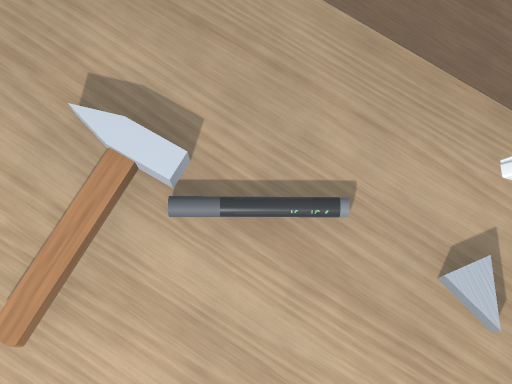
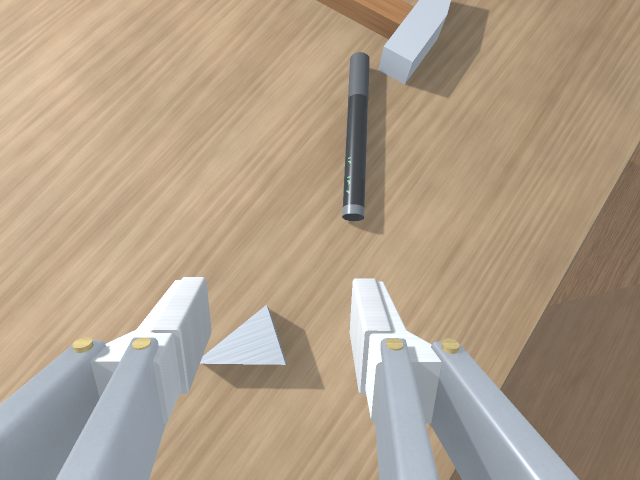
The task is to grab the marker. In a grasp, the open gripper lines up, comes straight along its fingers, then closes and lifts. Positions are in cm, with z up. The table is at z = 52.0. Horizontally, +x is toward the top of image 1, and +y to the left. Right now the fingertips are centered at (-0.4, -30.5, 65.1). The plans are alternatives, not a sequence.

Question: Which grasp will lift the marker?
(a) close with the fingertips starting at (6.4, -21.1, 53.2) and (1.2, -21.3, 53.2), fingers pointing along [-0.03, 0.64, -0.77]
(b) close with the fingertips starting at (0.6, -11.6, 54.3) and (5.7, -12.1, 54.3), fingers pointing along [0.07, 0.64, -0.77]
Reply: (a)

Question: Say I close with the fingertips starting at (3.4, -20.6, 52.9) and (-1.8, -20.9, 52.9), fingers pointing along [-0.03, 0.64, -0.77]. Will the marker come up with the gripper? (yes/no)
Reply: no

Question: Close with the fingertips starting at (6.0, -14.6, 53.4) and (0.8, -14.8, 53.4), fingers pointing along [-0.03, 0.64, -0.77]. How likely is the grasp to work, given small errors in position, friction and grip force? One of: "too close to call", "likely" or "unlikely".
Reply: likely
